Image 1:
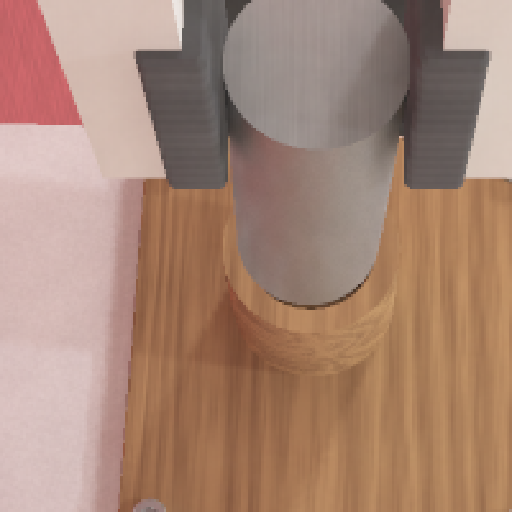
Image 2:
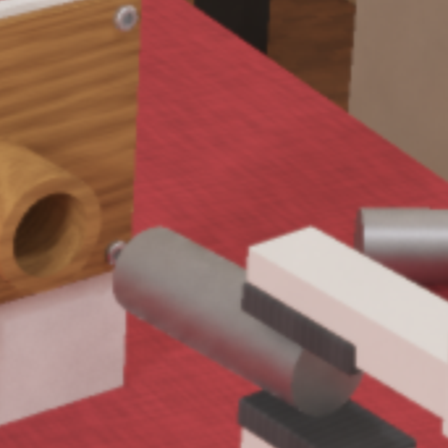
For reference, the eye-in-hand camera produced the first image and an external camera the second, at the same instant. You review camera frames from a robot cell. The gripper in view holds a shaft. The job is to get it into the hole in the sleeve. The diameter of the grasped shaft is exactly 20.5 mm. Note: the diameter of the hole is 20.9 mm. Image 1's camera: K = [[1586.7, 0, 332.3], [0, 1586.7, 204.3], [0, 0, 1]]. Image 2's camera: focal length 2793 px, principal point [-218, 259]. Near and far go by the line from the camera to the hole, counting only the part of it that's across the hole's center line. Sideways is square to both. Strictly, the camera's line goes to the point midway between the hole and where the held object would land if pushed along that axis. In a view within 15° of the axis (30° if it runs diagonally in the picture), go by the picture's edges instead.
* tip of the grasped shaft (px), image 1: [308, 236]
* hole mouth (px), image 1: [311, 247]
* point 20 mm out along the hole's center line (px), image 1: [309, 203]
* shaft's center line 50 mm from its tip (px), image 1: [315, 97]
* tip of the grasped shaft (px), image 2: [148, 270]
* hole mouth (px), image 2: [50, 235]
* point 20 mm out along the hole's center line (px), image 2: [102, 267]
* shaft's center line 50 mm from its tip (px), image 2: [298, 353]
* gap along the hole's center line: 27 mm
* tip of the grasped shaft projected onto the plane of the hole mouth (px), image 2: [77, 226]
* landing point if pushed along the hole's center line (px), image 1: [310, 292]
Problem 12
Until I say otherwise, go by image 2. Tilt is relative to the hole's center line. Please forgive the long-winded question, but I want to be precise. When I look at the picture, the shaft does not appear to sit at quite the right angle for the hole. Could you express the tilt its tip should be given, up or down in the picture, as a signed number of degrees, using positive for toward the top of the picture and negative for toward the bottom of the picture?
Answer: +2°
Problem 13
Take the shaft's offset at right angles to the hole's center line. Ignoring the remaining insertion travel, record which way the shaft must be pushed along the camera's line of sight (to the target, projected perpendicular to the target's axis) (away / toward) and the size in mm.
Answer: Toward, 6 mm
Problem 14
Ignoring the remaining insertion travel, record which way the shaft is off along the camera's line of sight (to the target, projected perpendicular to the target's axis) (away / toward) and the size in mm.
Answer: Away, 6 mm
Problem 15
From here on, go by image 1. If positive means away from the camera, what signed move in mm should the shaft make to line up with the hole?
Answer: +8 mm
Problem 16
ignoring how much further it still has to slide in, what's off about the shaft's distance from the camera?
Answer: it's too close
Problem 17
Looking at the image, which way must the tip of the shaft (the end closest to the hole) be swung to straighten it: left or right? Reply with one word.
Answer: right
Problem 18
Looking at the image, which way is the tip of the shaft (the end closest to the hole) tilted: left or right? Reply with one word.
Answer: left
